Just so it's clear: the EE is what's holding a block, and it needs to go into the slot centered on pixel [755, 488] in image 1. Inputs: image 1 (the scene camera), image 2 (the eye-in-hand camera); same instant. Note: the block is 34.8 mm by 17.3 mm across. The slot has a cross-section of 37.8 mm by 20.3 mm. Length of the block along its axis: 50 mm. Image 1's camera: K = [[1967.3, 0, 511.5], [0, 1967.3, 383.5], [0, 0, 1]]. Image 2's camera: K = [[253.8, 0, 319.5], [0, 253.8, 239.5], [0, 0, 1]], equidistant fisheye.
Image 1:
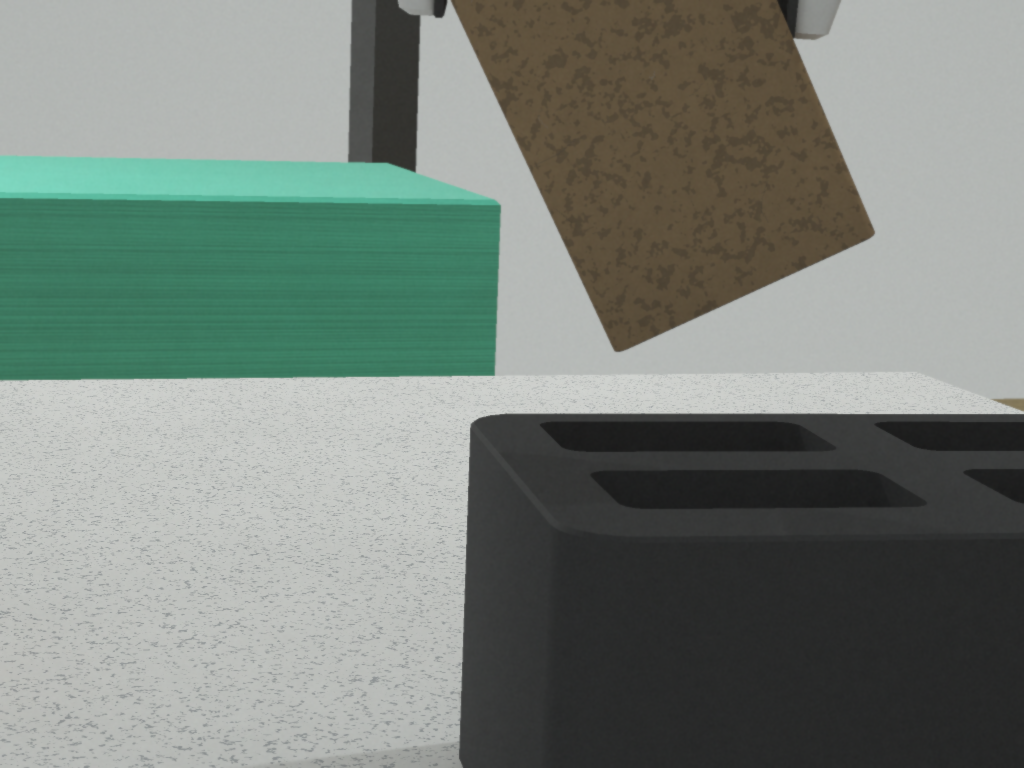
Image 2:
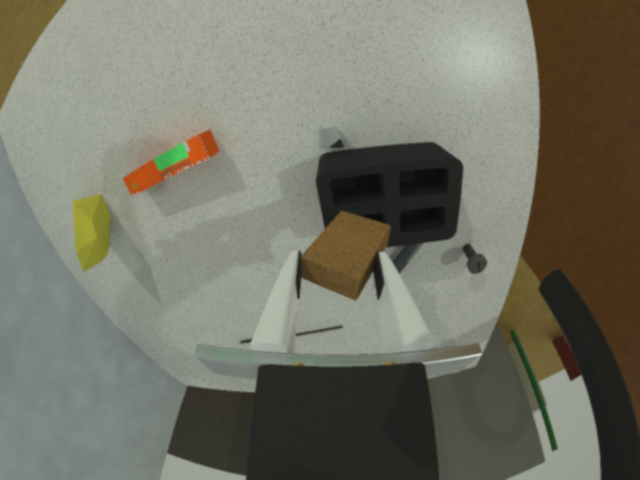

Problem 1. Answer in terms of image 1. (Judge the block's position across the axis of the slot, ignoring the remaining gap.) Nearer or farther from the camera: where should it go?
nearer
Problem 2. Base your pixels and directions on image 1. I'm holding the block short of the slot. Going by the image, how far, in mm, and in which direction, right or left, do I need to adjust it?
4 mm, right
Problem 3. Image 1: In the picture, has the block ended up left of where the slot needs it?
Yes
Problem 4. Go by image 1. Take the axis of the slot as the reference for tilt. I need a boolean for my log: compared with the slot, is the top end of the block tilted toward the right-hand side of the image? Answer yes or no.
no
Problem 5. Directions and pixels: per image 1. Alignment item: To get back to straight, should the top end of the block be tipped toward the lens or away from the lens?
The top end should be tipped 9° away from the lens.
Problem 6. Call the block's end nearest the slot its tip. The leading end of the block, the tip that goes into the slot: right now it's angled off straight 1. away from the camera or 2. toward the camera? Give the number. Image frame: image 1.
1
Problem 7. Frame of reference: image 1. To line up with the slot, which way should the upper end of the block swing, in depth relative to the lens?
Away from the lens
